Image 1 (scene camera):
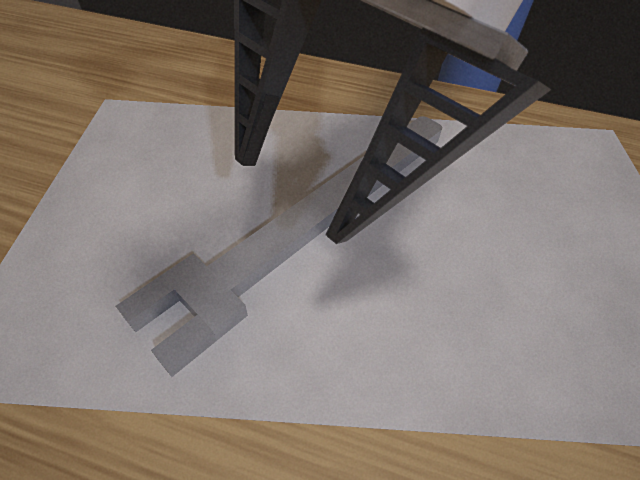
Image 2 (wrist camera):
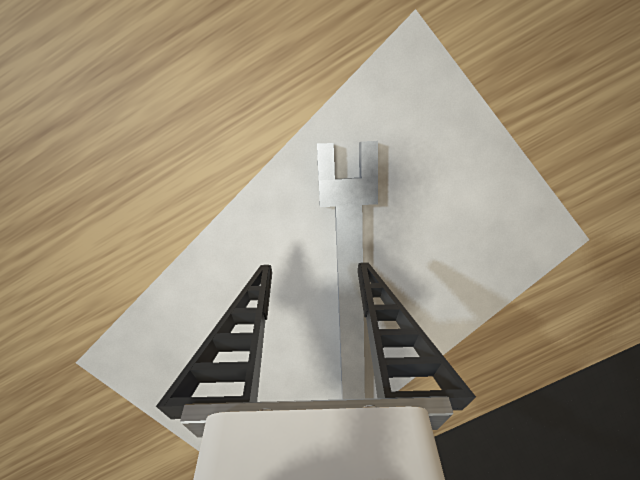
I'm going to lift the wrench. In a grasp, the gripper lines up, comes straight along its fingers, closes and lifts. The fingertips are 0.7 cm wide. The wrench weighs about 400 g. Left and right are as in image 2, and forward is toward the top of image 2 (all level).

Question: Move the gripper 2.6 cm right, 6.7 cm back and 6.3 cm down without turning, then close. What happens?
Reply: It's held firmly, and lifts cleanly.

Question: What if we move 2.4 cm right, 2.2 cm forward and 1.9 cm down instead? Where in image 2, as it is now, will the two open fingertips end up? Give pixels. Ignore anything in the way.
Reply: (316, 221) and (395, 219)

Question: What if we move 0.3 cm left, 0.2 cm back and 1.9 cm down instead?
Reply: (271, 260) and (347, 259)
